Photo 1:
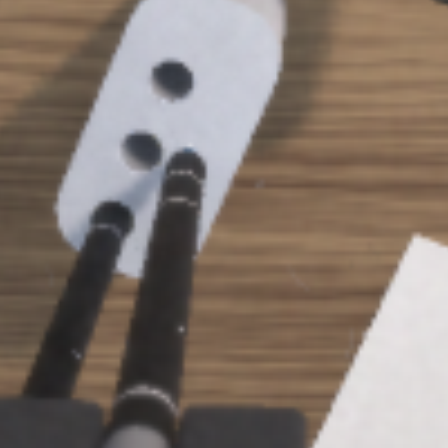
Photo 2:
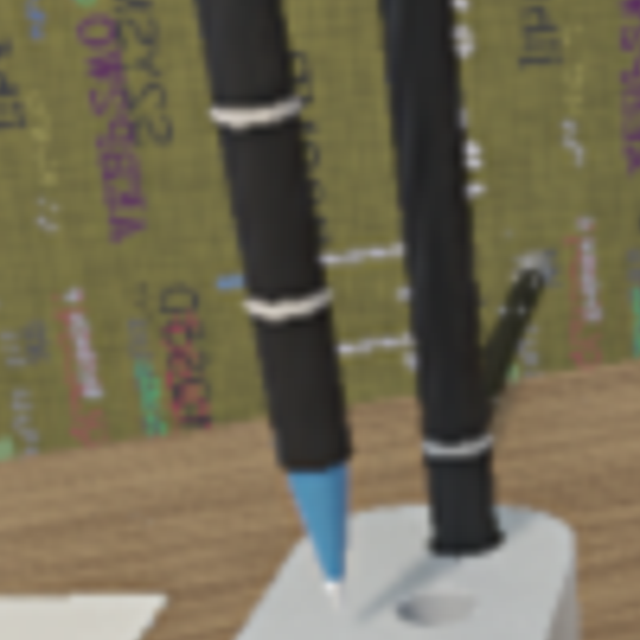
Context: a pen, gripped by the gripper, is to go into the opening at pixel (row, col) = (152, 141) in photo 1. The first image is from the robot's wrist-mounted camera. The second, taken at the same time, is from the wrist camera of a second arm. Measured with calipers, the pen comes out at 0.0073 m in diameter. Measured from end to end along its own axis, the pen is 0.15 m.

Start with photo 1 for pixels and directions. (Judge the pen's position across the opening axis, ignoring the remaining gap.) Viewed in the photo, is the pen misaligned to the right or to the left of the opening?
Right
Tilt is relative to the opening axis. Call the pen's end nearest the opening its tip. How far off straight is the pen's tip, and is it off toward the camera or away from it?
4°, away from the camera
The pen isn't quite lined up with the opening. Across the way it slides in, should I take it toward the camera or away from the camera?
away
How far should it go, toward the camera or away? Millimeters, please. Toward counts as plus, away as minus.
-4.8 mm
